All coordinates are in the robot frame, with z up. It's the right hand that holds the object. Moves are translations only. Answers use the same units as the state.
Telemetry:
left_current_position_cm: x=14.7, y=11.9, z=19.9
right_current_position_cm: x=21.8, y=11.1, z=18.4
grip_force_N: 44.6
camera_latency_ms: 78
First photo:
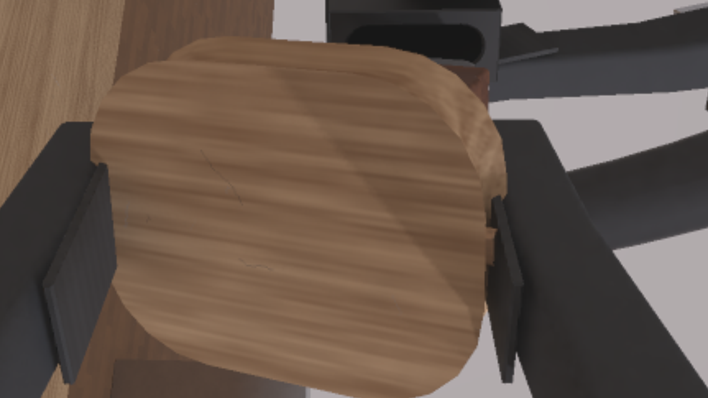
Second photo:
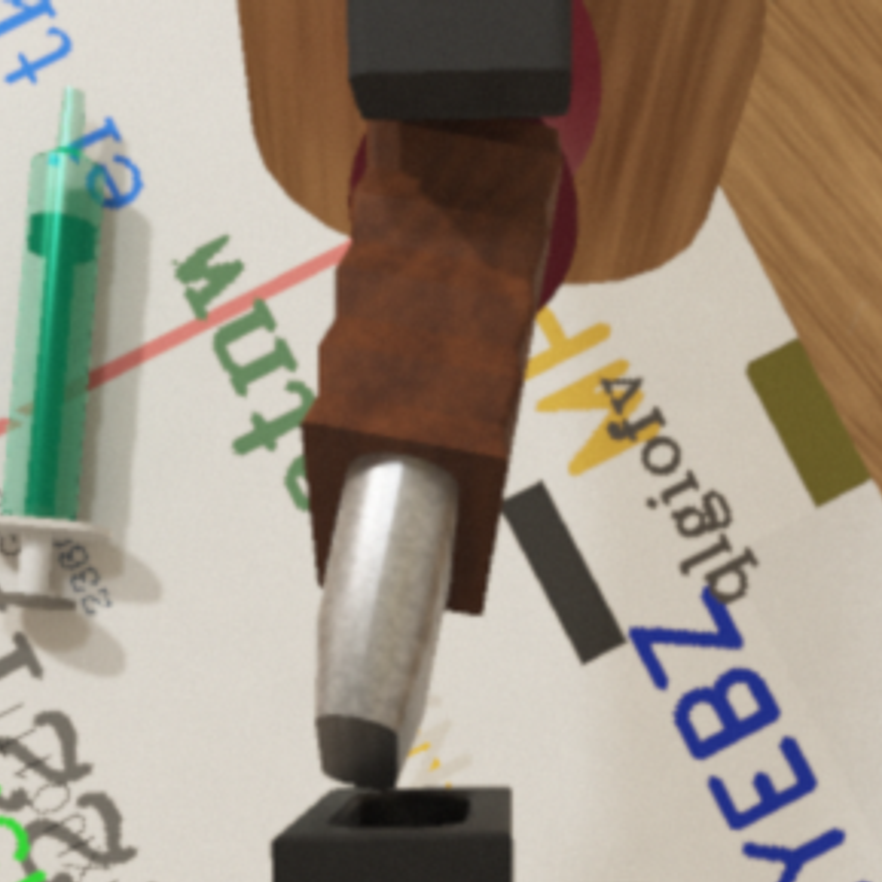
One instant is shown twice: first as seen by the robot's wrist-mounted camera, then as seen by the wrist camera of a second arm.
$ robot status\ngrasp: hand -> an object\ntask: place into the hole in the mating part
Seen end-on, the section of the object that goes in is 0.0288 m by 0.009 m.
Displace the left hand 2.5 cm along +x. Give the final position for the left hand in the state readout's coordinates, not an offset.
x=17.2, y=11.9, z=19.9
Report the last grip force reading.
44.6 N
